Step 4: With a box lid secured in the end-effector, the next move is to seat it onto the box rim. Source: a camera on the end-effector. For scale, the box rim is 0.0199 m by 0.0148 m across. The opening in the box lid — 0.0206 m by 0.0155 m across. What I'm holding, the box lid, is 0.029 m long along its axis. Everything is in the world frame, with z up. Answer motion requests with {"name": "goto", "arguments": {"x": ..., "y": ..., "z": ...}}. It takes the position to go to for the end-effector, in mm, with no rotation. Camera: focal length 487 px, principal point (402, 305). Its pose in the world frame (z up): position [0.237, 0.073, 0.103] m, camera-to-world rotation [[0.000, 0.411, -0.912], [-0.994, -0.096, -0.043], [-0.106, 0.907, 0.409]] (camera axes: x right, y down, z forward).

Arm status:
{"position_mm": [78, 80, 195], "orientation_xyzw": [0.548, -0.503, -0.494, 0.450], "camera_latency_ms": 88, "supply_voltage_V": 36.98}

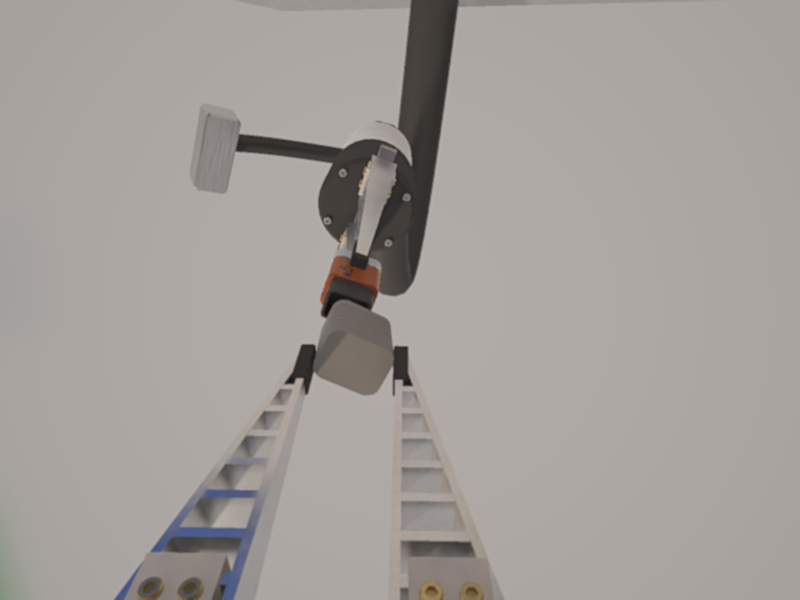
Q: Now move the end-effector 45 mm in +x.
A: {"name": "goto", "arguments": {"x": 123, "y": 80, "z": 195}}

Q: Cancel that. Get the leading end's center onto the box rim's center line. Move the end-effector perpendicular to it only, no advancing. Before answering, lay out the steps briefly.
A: Now at [78, 80, 195]
Move by [0, 5, -2]
x: 78 + 0 = 78
y: 80 + 5 = 85
z: 195 - 2 = 193
Answer: {"name": "goto", "arguments": {"x": 78, "y": 85, "z": 193}}
